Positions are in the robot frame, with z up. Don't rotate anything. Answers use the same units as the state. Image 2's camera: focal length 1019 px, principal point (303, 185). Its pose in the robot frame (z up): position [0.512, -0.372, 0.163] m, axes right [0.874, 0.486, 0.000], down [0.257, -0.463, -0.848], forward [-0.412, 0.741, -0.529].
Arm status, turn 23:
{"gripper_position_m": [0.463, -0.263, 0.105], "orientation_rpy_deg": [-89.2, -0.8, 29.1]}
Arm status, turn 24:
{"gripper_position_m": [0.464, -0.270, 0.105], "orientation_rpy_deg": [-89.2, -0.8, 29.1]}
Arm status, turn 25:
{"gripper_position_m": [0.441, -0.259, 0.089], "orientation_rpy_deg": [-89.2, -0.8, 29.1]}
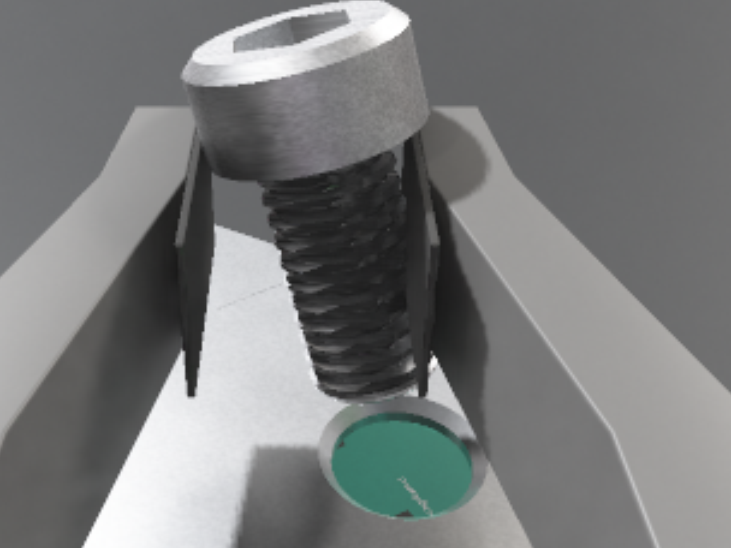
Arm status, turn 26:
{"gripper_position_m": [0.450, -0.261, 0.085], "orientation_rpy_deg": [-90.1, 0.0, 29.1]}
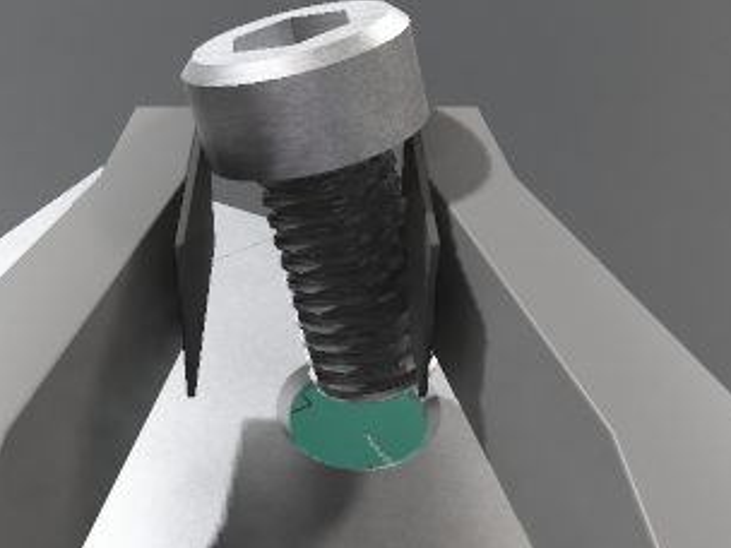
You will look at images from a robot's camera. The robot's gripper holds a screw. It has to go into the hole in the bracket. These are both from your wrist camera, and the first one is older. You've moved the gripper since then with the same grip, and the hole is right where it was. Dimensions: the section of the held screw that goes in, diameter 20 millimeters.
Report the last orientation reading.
[-90.1, 0.0, 29.1]
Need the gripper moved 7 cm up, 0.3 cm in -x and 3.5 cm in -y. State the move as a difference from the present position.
[-0.003, -0.035, 0.070]
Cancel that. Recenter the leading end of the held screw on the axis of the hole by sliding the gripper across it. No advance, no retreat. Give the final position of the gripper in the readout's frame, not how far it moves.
[0.448, -0.262, 0.085]
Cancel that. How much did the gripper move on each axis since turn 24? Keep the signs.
[-0.014, 0.009, -0.020]
